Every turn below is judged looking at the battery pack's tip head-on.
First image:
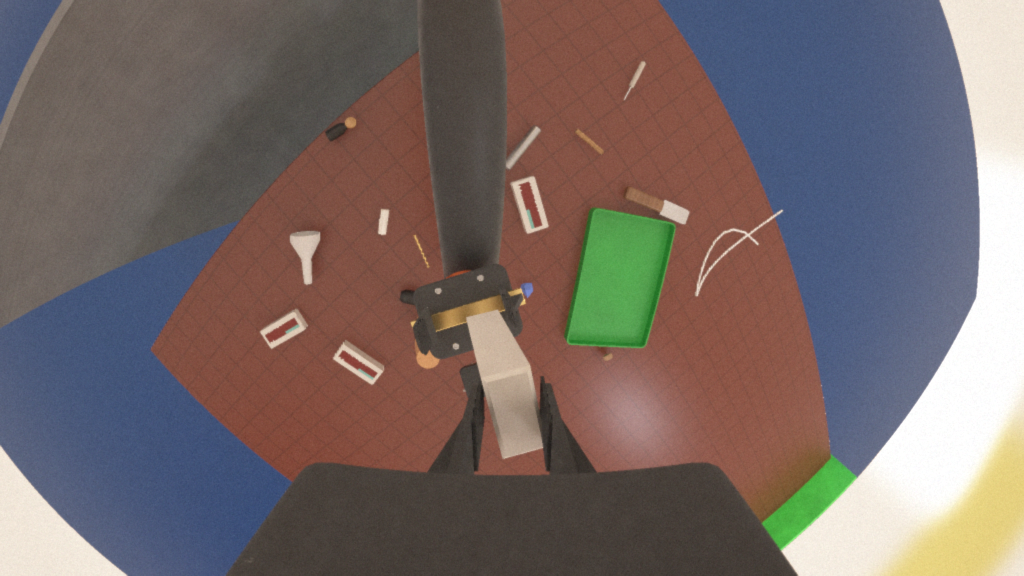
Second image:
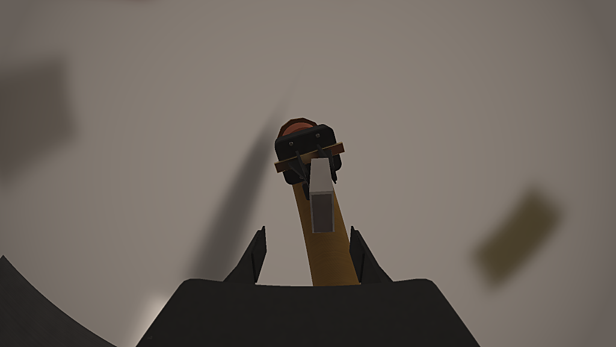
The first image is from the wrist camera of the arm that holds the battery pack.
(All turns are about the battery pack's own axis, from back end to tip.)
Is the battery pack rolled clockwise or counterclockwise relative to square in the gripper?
clockwise
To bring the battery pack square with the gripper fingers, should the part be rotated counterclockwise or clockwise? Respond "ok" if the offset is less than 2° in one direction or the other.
counterclockwise
